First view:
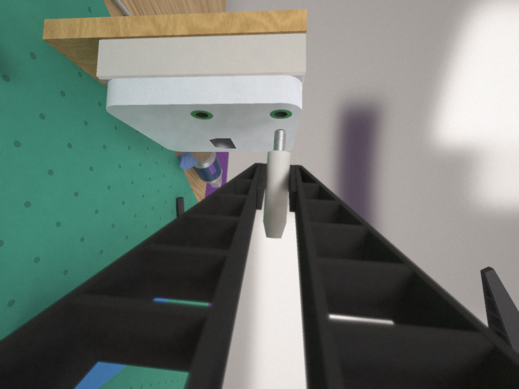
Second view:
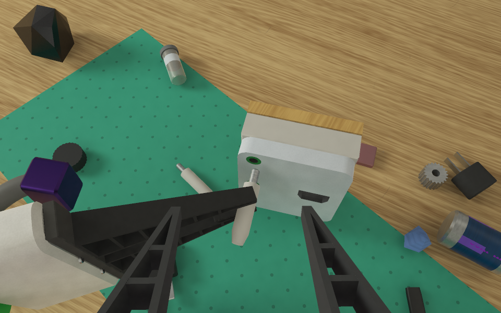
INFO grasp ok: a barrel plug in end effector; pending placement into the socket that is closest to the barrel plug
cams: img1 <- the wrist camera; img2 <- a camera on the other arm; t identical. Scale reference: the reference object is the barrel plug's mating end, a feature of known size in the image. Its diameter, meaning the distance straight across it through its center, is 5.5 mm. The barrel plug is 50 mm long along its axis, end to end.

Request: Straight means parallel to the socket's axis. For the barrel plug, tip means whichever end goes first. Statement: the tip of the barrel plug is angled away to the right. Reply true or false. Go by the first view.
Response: true
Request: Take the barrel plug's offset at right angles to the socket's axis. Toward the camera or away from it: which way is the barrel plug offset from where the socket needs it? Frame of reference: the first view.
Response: Away
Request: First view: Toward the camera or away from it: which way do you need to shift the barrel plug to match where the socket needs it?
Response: Toward
